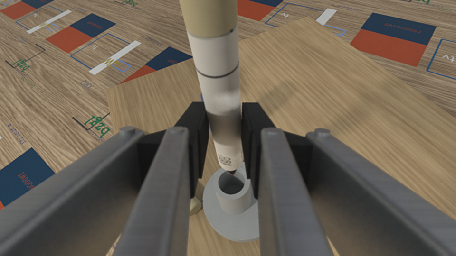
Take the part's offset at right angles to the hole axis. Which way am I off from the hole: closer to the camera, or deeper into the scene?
Closer to the camera.
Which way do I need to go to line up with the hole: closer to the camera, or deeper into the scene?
Deeper into the scene.
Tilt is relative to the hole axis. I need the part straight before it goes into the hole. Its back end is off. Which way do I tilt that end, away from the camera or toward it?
Away from the camera.
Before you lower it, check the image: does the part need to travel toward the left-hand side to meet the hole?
Yes
